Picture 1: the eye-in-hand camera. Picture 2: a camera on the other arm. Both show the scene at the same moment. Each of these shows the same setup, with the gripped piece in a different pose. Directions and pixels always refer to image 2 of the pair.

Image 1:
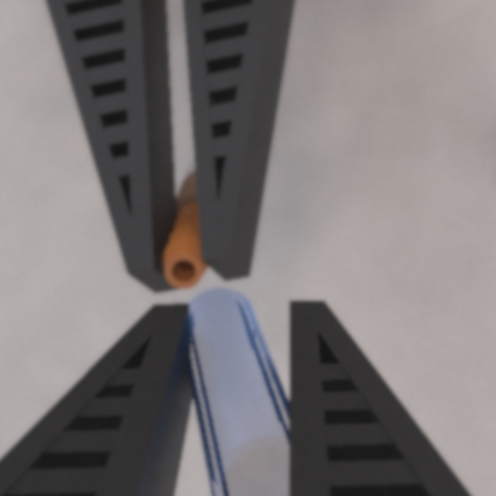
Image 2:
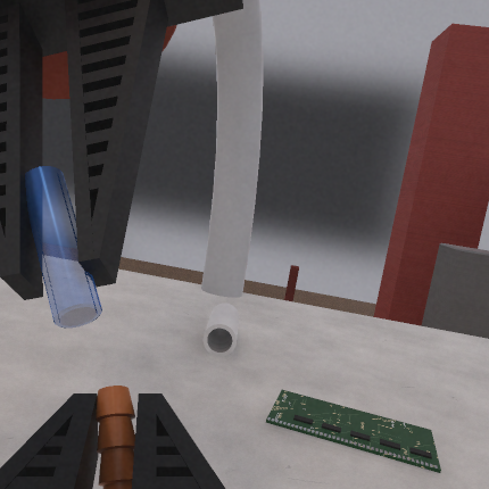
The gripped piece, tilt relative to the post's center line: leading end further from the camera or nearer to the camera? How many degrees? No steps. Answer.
Nearer, 3°
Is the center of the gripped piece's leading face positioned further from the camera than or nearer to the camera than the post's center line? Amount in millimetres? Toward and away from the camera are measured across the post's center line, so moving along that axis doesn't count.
Further, 2.5 mm
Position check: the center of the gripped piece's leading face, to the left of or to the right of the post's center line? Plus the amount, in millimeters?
Left, 6.2 mm
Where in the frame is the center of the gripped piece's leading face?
(78, 316)

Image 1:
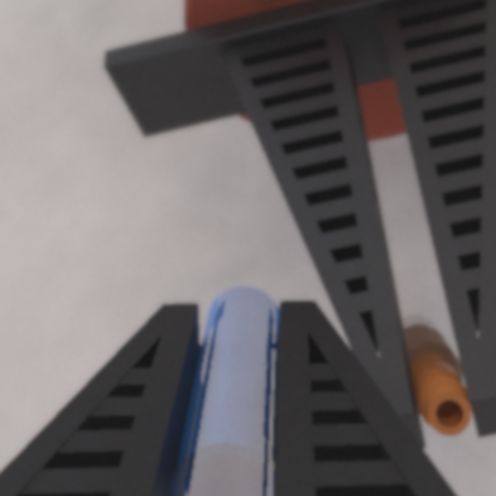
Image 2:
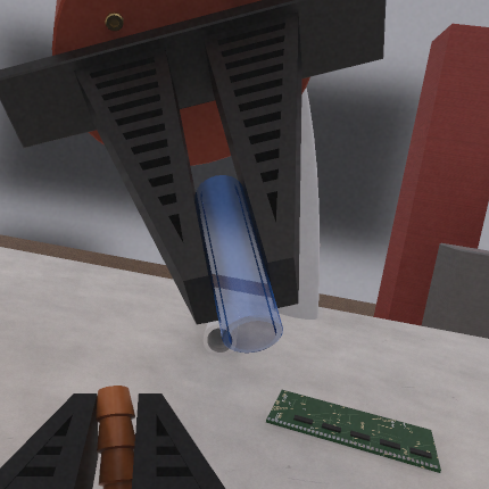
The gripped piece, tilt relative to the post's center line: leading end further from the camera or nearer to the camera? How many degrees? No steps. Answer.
Nearer, 16°
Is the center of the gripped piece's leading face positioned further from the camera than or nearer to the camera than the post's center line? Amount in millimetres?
Nearer, 17.3 mm
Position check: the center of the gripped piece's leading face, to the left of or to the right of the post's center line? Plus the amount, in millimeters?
Right, 26.5 mm
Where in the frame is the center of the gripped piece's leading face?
(252, 335)

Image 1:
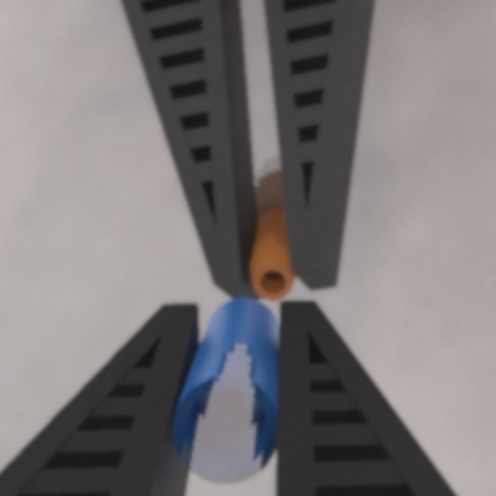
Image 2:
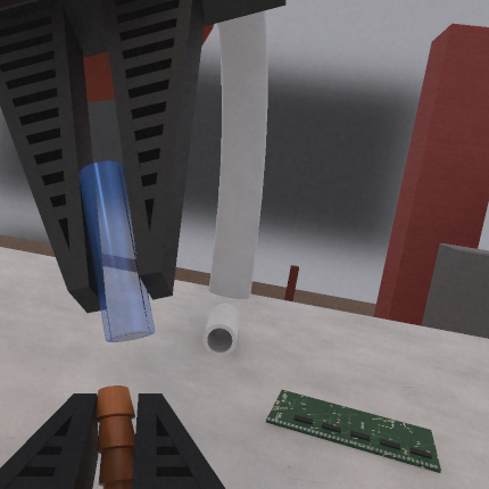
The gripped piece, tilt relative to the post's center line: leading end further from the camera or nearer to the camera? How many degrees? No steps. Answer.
Further, 13°
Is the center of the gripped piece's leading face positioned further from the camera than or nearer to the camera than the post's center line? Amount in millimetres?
Further, 1.8 mm
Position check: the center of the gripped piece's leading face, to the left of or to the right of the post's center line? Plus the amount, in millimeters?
Right, 4.3 mm
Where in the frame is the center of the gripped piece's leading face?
(130, 337)

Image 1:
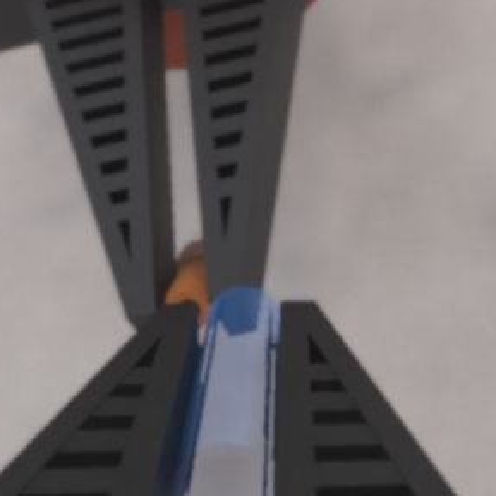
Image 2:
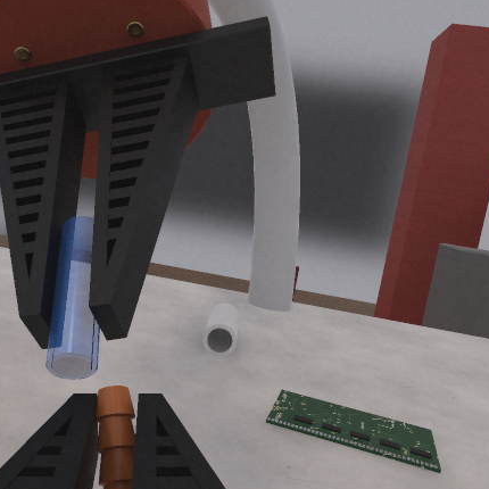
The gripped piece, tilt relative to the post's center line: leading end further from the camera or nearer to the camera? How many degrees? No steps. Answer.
Nearer, 12°
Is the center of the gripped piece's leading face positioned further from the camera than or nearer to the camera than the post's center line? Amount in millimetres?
Further, 2.5 mm
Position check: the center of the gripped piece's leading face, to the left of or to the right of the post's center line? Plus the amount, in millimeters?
Left, 8.0 mm
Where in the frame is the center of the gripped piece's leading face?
(71, 367)

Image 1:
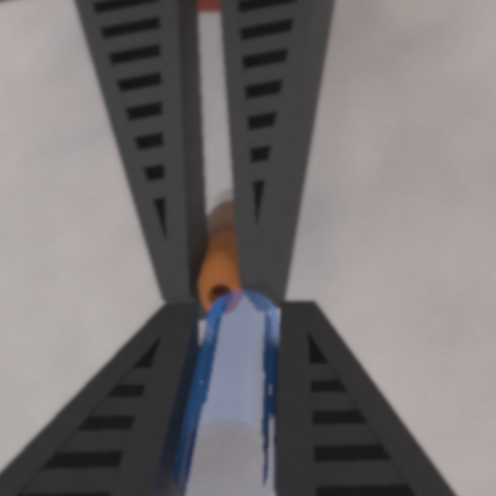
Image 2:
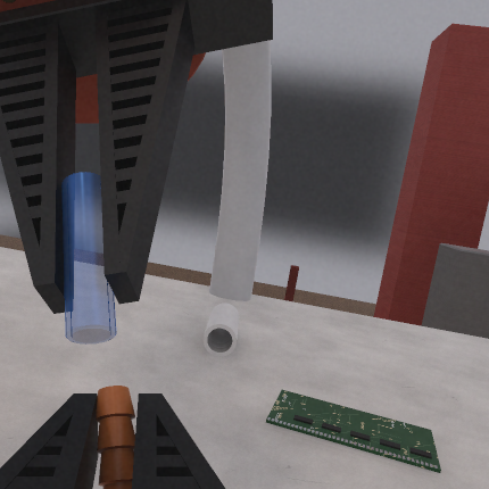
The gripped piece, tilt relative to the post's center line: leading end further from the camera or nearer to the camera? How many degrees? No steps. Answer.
0°
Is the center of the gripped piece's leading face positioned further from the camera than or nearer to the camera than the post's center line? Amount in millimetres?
Further, 1.0 mm
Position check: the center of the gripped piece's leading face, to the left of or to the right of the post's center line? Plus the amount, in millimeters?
Left, 3.8 mm
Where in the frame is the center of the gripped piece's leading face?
(91, 335)

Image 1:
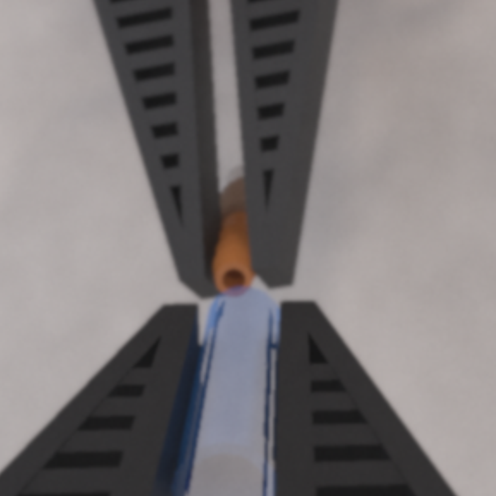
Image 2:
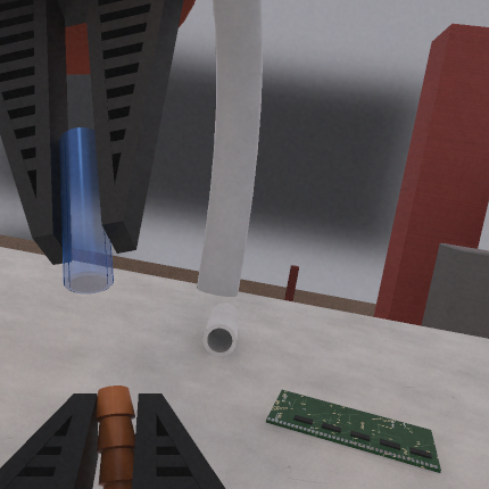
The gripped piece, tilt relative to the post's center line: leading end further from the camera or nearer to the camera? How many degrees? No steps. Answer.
0°
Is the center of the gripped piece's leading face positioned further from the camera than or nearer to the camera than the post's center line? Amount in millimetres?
Nearer, 2.5 mm
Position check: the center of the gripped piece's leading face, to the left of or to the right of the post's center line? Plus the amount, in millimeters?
Left, 3.6 mm
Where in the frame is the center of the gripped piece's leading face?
(88, 283)
